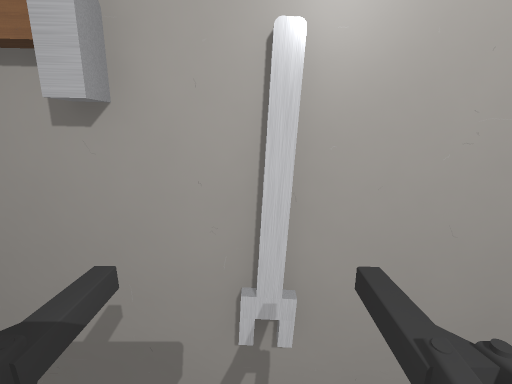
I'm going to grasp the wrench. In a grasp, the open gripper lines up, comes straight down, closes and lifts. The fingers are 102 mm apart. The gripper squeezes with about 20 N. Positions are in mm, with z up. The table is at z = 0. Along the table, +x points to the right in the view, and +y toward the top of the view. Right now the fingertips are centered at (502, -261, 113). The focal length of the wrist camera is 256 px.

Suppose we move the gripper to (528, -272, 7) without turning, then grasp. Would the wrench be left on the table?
No.
